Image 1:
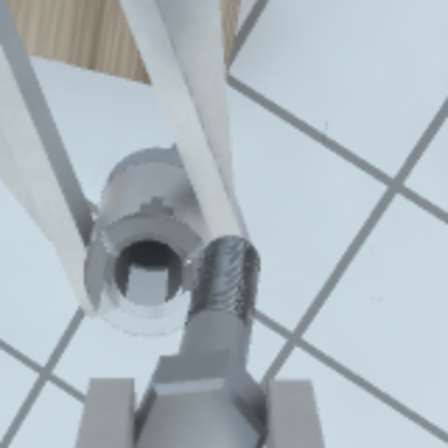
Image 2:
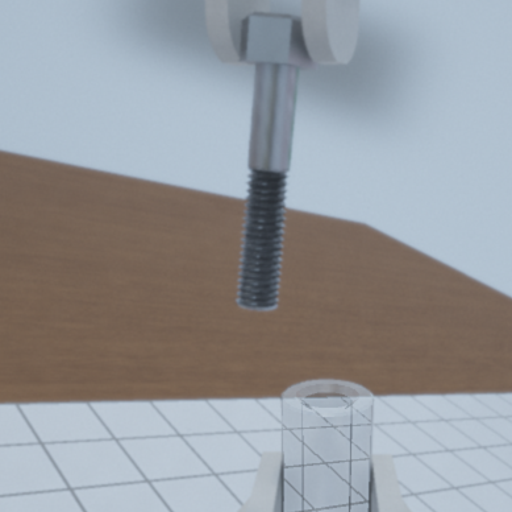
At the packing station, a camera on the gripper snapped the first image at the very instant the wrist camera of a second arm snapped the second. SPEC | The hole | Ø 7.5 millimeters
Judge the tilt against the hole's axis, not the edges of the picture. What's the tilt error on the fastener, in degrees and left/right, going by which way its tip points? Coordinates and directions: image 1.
5° right
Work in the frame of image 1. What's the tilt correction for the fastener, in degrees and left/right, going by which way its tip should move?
5° left
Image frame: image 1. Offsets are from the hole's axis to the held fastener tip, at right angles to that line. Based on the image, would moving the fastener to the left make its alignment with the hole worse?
No
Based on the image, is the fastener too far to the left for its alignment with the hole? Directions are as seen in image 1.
No
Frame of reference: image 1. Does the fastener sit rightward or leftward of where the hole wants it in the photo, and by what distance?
Rightward, 8 mm
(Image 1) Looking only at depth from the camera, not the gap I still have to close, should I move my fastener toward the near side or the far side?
Toward the far side.
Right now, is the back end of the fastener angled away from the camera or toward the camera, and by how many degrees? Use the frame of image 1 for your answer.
Away from the camera, 4 degrees
